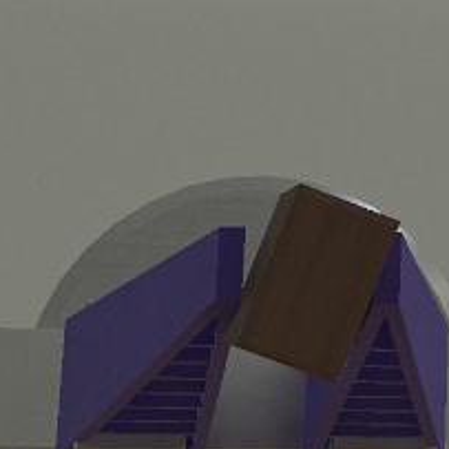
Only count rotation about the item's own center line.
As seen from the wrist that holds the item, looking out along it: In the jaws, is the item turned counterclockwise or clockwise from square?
Counterclockwise

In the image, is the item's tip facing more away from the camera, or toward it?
Toward
